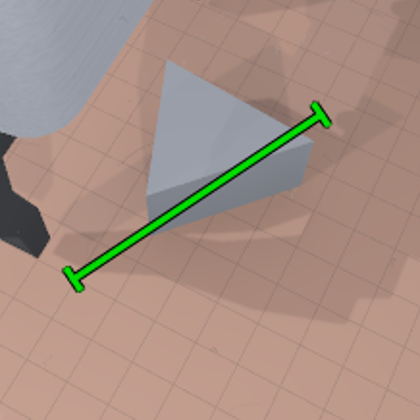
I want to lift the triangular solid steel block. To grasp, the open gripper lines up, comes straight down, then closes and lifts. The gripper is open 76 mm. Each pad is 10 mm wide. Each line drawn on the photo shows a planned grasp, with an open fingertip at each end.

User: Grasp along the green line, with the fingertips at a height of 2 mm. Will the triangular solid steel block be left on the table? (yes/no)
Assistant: no
